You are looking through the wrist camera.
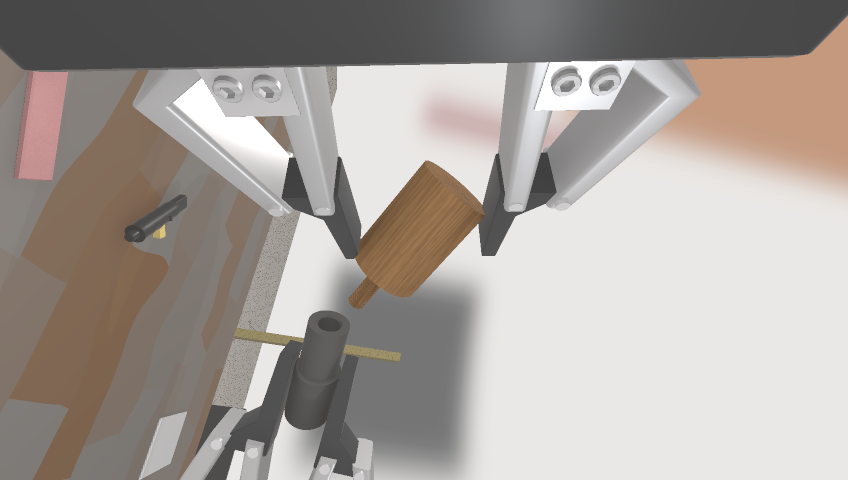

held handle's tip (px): (355, 303)
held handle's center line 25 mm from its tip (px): (387, 266)
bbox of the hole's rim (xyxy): [318, 316, 340, 330]
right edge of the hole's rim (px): (340, 325)
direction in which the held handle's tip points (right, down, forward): [-0.63, 0.71, 0.32]
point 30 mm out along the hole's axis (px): (345, 261)
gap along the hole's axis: 1.5 mm
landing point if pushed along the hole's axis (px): (354, 305)
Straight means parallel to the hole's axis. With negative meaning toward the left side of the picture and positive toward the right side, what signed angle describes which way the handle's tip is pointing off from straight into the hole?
-22°
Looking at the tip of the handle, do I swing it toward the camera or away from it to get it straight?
Toward
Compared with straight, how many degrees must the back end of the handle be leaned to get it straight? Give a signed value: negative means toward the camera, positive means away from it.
+2°
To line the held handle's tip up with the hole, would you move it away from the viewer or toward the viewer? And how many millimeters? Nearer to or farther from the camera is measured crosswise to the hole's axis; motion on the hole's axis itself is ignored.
toward, 16.7 mm
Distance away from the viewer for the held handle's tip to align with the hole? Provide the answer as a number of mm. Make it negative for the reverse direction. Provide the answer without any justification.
-16.7
